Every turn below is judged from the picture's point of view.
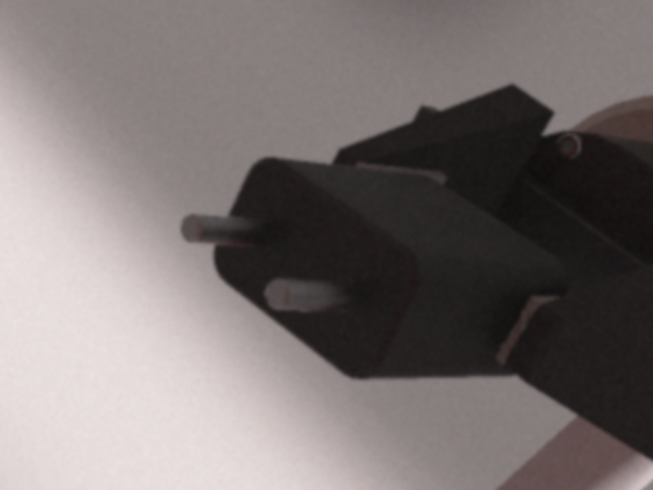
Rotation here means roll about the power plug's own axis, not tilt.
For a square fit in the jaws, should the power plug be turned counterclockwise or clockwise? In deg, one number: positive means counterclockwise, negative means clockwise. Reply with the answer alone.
-4
